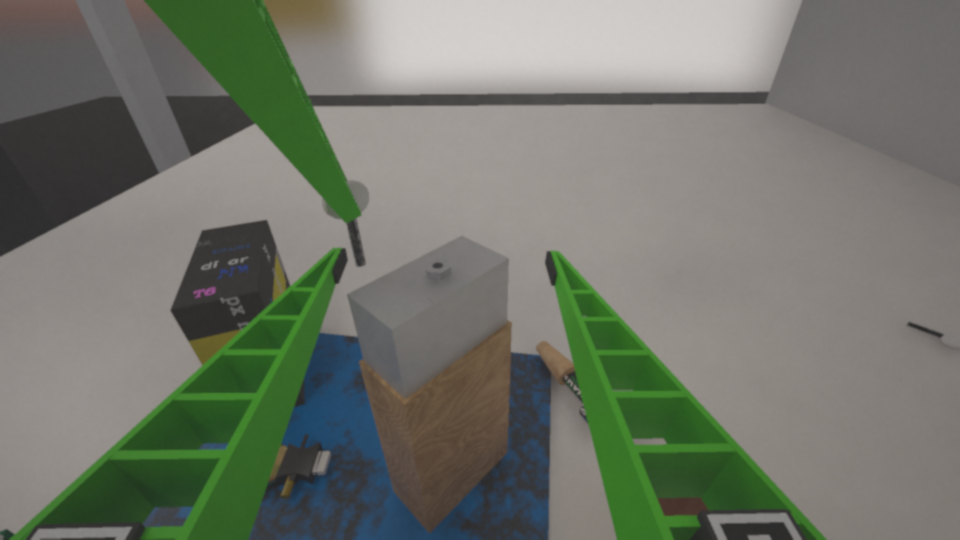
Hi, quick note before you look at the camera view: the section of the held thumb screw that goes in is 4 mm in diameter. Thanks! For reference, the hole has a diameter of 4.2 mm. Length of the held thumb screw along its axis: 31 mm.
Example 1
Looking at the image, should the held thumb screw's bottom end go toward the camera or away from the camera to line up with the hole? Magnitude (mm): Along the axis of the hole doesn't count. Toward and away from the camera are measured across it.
toward, 7.2 mm
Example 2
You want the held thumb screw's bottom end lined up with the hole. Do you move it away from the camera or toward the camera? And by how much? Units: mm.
toward, 7.2 mm
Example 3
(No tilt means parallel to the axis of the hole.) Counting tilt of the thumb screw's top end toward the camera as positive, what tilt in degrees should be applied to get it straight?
4.0°
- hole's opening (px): (437, 265)
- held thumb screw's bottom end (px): (360, 264)
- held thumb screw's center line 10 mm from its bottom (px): (355, 240)
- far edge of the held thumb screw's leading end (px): (360, 262)
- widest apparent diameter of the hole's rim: 11 px
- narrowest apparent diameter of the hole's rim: 6 px
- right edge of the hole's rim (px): (443, 264)
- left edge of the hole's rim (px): (431, 266)
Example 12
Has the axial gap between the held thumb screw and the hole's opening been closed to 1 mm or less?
yes
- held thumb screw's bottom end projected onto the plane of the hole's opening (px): (361, 266)
